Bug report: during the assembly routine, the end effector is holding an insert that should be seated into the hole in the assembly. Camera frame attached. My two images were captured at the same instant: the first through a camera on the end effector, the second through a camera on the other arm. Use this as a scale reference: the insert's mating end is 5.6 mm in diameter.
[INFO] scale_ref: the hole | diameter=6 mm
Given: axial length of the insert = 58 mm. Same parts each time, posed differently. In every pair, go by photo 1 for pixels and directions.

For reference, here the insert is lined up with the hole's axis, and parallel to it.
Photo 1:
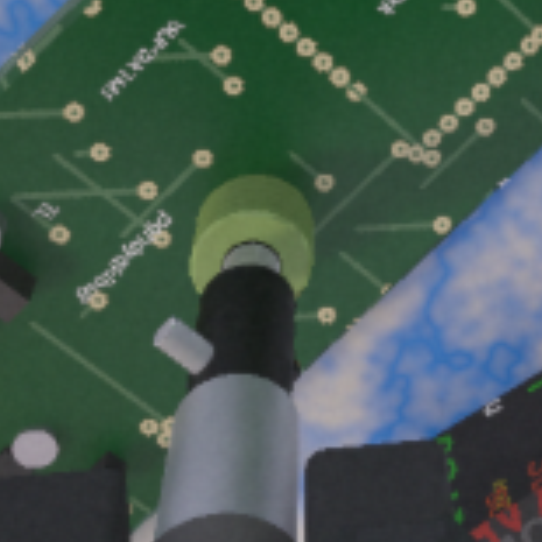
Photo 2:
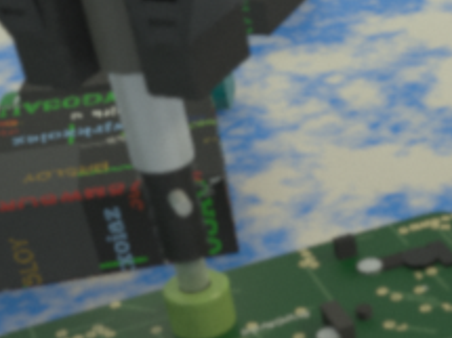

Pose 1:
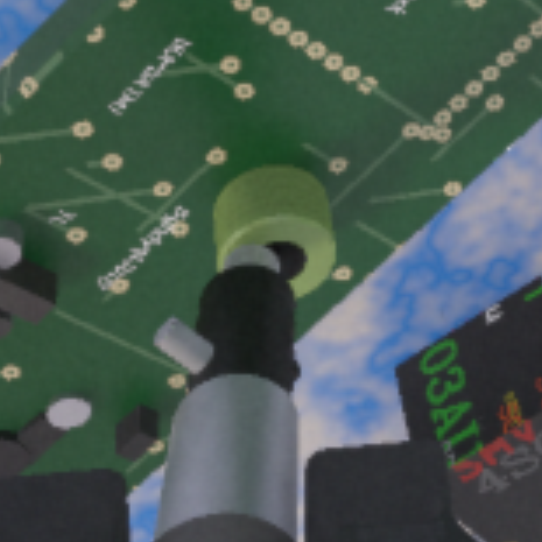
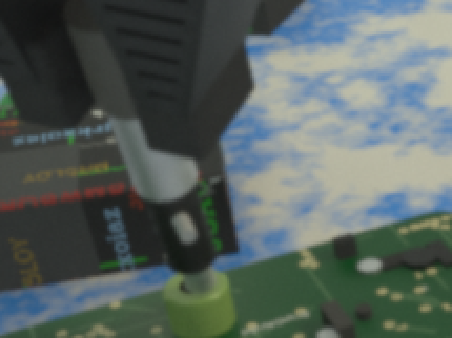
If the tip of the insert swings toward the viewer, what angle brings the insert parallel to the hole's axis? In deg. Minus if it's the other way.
14.4
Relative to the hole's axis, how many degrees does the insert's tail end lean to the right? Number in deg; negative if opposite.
-5.5
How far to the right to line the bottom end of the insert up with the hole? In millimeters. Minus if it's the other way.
3
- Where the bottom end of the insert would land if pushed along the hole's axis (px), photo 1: [250, 255]

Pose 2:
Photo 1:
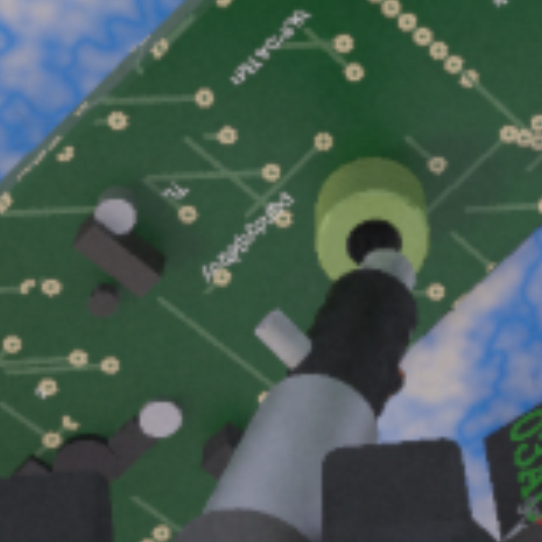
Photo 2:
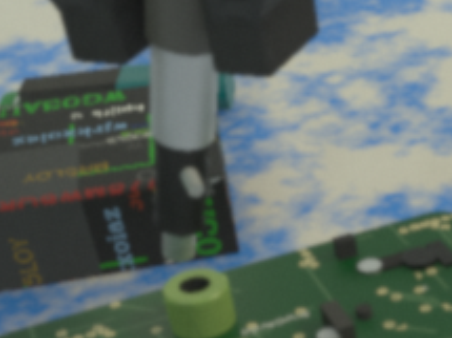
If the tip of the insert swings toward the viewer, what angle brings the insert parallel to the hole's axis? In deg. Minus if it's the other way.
2.0
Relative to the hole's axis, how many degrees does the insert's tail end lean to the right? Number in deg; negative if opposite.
-16.0
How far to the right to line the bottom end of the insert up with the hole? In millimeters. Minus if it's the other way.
-1
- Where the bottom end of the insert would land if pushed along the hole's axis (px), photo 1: [385, 237]
